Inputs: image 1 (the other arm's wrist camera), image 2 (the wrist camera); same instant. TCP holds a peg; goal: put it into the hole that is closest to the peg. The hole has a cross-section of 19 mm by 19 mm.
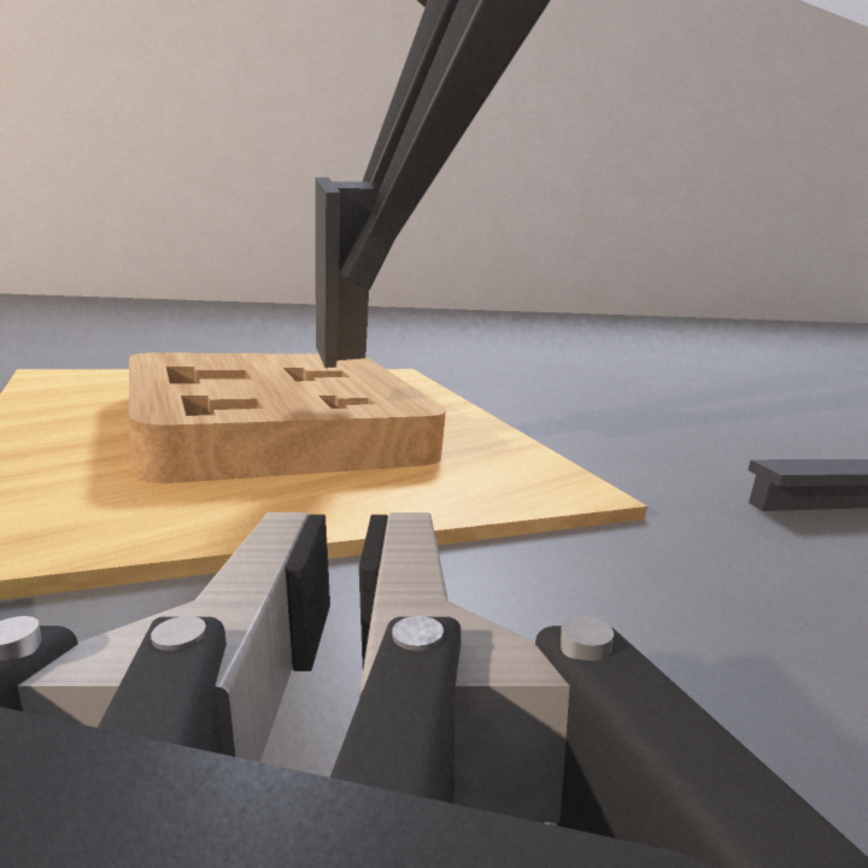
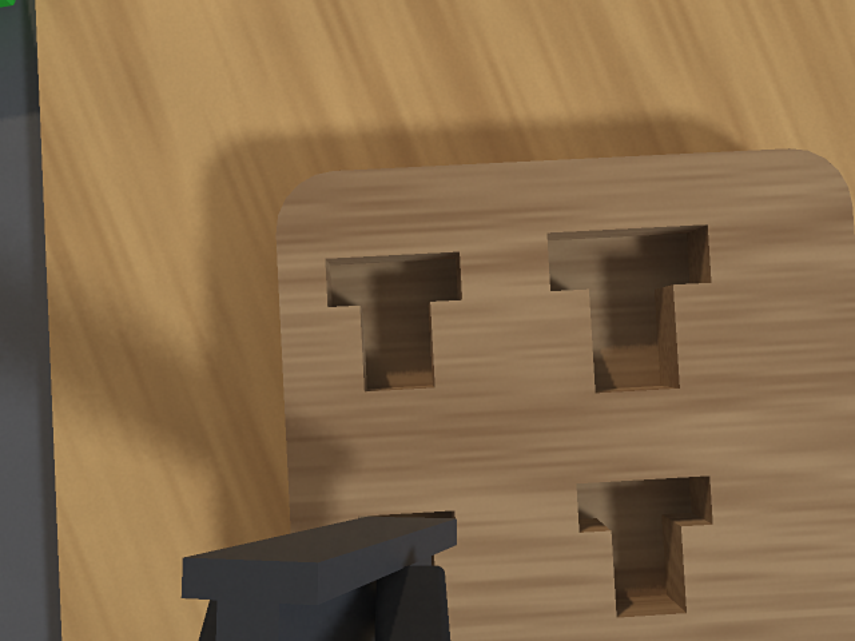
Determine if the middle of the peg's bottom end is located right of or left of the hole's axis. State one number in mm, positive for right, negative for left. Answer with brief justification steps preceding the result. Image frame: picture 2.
Tip at (410, 565), hole at (409, 562)
Gap along the axis ≈ 18.1 mm
Pushed straight in, it lands at (410, 544)
Its miss has a component of 0.9 px right
Scale that way ≈ 5.11 px/mm
Offset = 0.9 / 5.11 = 0.2 mm
=> 0.2
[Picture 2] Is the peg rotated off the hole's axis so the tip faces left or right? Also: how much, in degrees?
Right, 17°
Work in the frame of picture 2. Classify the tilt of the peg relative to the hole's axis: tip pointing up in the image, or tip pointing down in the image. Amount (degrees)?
Down, 5°
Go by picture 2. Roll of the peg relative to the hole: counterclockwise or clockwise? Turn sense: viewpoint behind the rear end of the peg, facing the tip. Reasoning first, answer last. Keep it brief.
Across its tip, its midline runs from (410, 614) to (411, 517)
Matched to the hole, that would run from (412, 614) to (409, 517)
So it's rolled about 2° clockwise
=> Clockwise
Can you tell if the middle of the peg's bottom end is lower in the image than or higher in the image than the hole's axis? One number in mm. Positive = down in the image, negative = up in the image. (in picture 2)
-3.5
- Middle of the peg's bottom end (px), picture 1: (341, 355)
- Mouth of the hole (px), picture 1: (348, 401)
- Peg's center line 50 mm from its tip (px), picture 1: (345, 224)
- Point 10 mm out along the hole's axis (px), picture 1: (349, 376)
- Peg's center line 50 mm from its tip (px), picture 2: (294, 616)
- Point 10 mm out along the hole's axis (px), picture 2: (409, 574)
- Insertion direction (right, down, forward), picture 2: [-0.03, 0.03, 1.00]
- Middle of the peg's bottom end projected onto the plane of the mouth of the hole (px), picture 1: (339, 401)
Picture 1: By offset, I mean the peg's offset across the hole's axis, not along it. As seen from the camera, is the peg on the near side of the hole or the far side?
near
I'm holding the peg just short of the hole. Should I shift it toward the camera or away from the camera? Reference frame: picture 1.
I should shift it away from the camera.
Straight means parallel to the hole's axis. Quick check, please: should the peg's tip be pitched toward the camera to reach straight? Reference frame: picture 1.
Yes
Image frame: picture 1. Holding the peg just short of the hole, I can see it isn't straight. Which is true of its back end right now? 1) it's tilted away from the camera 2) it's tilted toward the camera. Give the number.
2
